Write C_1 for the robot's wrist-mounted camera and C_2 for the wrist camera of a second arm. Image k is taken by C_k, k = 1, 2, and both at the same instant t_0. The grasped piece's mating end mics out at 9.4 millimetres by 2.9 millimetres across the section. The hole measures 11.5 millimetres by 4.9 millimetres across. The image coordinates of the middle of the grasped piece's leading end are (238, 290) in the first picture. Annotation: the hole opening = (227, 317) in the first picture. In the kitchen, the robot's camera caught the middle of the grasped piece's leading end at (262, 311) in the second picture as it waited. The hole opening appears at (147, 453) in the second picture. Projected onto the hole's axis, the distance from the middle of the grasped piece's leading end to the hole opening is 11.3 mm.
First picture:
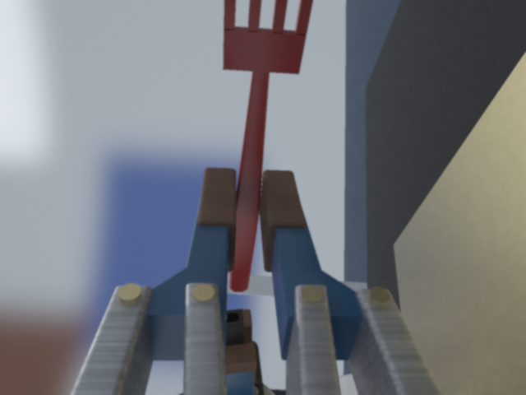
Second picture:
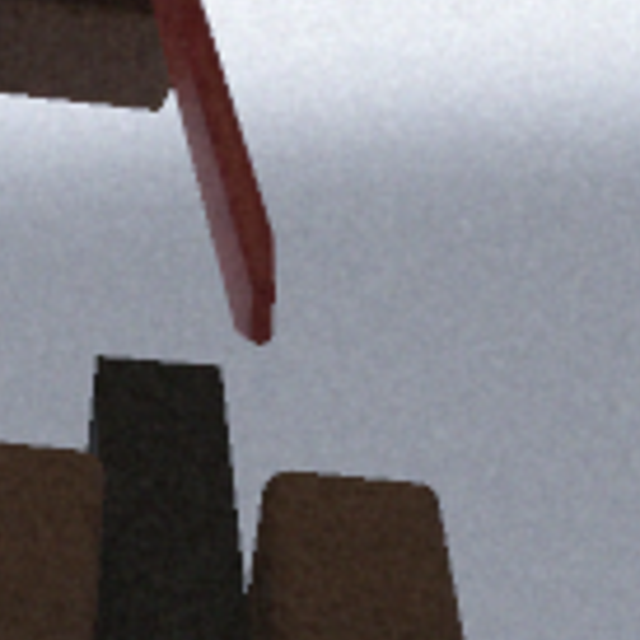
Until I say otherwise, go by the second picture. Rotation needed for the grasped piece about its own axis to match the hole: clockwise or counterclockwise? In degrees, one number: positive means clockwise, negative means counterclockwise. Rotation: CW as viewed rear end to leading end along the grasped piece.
-5
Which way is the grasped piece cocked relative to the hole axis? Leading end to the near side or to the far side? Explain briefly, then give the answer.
Leading end at (262, 311)
50 mm back along its center line: (184, 33)
If it were straight, that would be at (225, 66)
The difference has a component of 37.5 px to the near side
At about 10.58 px/mm, that's 37.5 / 10.58 = 3.5 mm
Its rear end leans asin(3.5 / 50) = 4° that way, so its leading end points to the far side
Answer: far side
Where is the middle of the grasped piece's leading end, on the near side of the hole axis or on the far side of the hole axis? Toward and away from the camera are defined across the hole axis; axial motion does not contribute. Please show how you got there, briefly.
The second picture: leading end at (262, 311), hole at (147, 453)
The first picture: leading end at (238, 290), hole at (227, 317)
Let g be the gap along the axis, d the offset away from the second picture's camera, and s the offset to the right in the second picture
s ≈ 9.2 mm
In the second picture it looks 10.0 mm out along the axis: 0.5 g - 0.86 d + 0.05 s = 10.0
In the first picture it looks 6.3 mm across the axis (right is positive): -0.98 d + 0.21 s = 6.3
Solving: g = 11.4 mm, d = -4.5 mm
Answer: near side
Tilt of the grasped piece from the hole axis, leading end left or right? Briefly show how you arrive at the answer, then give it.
Leading end at (262, 311)
50 mm back along its center line: (184, 33)
If it were straight, that would be at (225, 66)
The difference has a component of 38.3 px left
At about 10.94 px/mm, that's 38.3 / 10.94 = 3.5 mm
Its rear end leans asin(3.5 / 50) = 4° that way, so its leading end points right
Answer: right
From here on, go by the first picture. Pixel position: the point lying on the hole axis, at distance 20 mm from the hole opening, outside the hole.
(226, 297)
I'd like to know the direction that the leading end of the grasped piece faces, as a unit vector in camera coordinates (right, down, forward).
[-0.09, 0.62, 0.78]
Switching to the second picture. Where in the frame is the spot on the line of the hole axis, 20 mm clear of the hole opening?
(141, 323)
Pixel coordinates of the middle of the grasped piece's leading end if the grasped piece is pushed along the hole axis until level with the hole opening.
(273, 385)
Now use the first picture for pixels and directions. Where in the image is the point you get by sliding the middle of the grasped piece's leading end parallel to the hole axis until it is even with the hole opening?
(238, 301)
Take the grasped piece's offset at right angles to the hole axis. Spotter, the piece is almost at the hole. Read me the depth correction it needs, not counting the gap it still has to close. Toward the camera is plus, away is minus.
+8.2 mm
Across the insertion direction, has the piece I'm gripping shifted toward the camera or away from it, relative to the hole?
It has shifted away from the camera.
